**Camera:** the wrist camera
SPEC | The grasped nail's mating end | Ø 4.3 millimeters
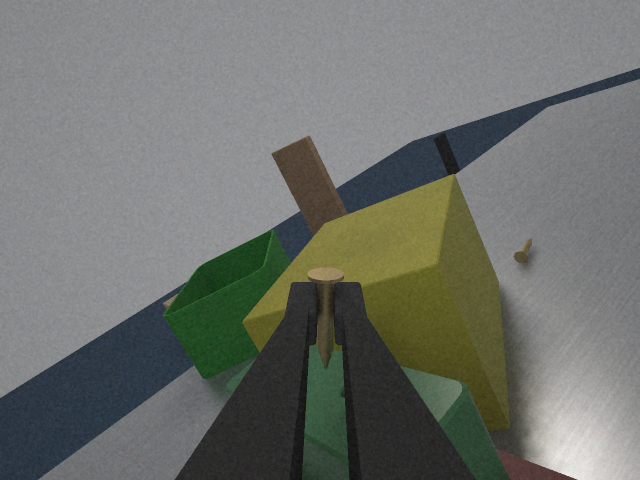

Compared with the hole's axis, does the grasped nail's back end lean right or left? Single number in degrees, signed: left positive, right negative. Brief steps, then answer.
Leading end at [325, 369]
20 mm back along its center line: [325, 302]
If it were straight, that would be at [292, 309]
The difference has a component of 32.0 px right
At about 3.79 px/mm, that's 32.0 / 3.79 = 8.4 mm
Its back end leans asin(8.4 / 20) = 25° that way, so its leading end points left
Final answer: -25
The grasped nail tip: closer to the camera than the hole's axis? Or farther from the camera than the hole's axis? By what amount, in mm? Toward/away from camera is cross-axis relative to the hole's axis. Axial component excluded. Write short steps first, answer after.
Leading end at [325, 369], hole at [349, 389]
Gap along the axis ≈ 8.1 mm
Pushed straight in, it lands at [338, 391]
Its miss has a component of 3.5 px farther from the camera
Scale that way ≈ 1.98 px/mm
Offset = 3.5 / 1.98 = 1.8 mm
Final answer: farther, 1.8 mm
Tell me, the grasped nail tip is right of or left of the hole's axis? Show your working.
Leading end at [325, 369], hole at [349, 389]
Gap along the axis ≈ 8.1 mm
Pushed straight in, it lands at [338, 391]
Its miss has a component of 10.6 px left
Scale that way ≈ 3.6 px/mm
Offset = 10.6 / 3.6 = 2.9 mm
Final answer: left
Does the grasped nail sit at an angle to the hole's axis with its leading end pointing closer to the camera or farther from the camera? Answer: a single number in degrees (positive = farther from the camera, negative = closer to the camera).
8
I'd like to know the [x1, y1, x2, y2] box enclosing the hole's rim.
[340, 382, 357, 396]
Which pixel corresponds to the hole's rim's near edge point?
[351, 394]
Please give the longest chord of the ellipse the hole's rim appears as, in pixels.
20 px
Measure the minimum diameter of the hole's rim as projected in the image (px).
11 px
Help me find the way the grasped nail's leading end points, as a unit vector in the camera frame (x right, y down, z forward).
[0.00, 0.96, 0.28]
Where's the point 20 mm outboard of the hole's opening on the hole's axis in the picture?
[317, 330]
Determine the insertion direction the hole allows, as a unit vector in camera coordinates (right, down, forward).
[0.44, 0.87, 0.24]
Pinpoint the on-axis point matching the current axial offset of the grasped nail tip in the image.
[336, 366]
